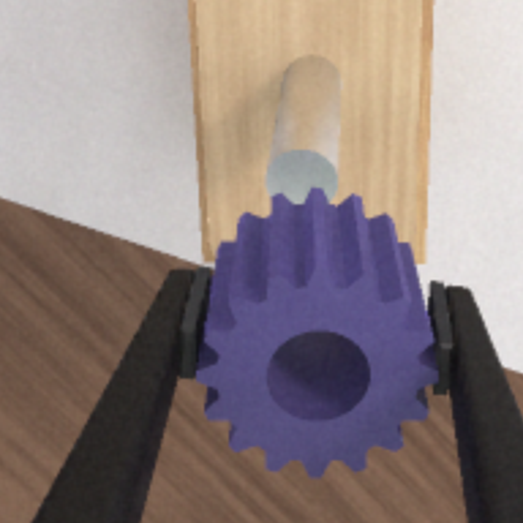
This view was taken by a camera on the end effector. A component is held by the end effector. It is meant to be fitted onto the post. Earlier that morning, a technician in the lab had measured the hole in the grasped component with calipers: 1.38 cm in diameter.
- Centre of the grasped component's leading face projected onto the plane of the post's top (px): (320, 188)
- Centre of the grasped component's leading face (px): (314, 281)
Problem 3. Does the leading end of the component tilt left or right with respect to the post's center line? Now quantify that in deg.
Left, 3°
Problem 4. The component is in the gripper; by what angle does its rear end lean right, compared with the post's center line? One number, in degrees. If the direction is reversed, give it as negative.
3
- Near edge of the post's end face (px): (304, 149)
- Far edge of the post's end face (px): (299, 213)
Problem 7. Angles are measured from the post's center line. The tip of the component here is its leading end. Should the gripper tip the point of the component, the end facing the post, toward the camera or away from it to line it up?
Toward the camera
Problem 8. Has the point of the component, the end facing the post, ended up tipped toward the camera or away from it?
Away from it
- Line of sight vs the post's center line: 30°
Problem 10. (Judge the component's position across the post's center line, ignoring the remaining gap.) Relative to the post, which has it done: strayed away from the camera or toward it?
away
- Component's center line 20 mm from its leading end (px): (317, 363)
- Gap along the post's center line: 28 mm
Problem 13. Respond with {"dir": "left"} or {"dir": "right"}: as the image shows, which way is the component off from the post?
{"dir": "right"}
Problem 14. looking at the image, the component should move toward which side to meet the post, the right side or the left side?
the left side
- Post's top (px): (301, 181)
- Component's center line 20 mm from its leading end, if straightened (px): (308, 372)
